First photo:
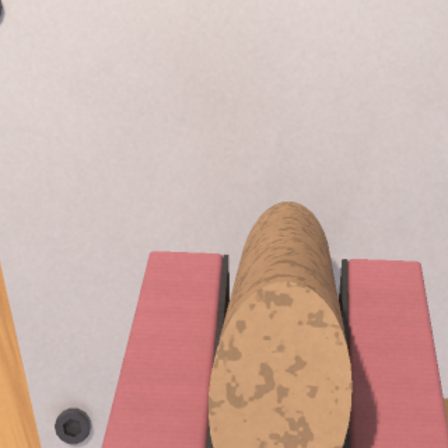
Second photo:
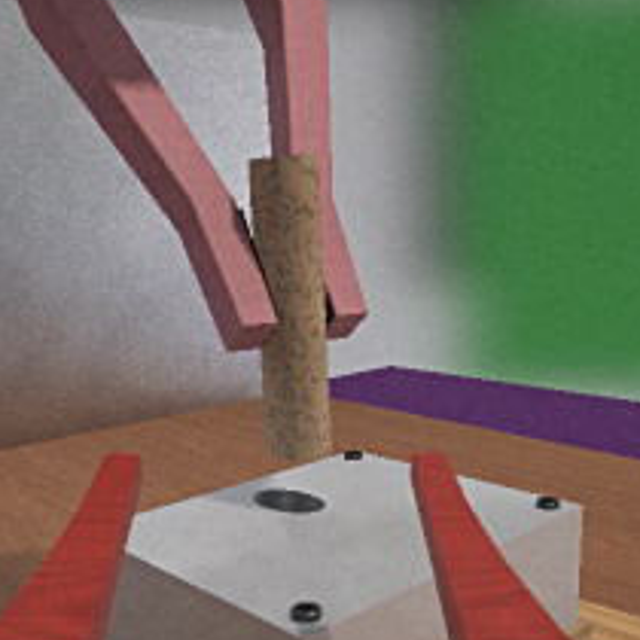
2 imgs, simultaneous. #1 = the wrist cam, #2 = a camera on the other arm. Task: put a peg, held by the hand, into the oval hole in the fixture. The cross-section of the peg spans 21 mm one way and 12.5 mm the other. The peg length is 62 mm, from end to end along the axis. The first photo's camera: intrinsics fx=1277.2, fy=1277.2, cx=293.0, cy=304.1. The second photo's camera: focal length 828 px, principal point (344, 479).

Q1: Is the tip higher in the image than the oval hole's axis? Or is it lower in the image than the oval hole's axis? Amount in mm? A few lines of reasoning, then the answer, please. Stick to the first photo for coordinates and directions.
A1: Tip at (284, 278), oval hole at (290, 294)
Gap along the axis ≈ 13.1 mm
Pushed straight in, it lands at (285, 263)
Its miss has a component of 31.2 px up in the image
Scale that way ≈ 6.78 px/mm
Offset = 31.2 / 6.78 = 4.6 mm
Final answer: 4.6 mm higher

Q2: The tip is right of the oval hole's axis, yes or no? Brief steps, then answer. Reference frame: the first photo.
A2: Tip at (284, 278), oval hole at (290, 294)
Gap along the axis ≈ 13.1 mm
Pushed straight in, it lands at (285, 263)
Its miss has a component of 5.5 px left
Scale that way ≈ 6.88 px/mm
Offset = 5.5 / 6.88 = 0.8 mm
Final answer: No

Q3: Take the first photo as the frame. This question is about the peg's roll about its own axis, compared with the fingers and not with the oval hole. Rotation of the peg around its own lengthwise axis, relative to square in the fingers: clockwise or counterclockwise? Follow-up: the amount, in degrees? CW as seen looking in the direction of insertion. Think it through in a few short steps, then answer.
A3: Across its tip, its midline runs from (238, 275) to (330, 282)
Square in the fingers, that would run from (238, 277) to (330, 280)
So it's rolled about 2° clockwise
Final answer: 2 degrees clockwise

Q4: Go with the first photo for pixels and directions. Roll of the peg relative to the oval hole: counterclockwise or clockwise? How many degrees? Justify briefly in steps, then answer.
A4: Across its tip, its midline runs from (238, 275) to (330, 282)
Matched to the oval hole, that would run from (239, 286) to (330, 271)
So it's rolled about 14° clockwise
Final answer: 14 degrees clockwise
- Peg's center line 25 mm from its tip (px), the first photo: (283, 315)
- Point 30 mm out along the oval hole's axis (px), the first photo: (290, 339)
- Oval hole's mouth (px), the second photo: (288, 500)
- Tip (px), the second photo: (298, 450)
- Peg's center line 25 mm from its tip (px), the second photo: (292, 339)
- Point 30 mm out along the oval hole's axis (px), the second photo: (280, 374)
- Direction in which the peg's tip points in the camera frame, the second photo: [0.04, 0.95, 0.30]
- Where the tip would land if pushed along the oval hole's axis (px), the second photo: (301, 505)

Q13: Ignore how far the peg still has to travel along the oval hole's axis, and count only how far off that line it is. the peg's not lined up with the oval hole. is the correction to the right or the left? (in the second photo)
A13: to the left

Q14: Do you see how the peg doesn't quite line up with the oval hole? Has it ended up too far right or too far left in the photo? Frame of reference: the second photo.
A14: It's ended up too far right.
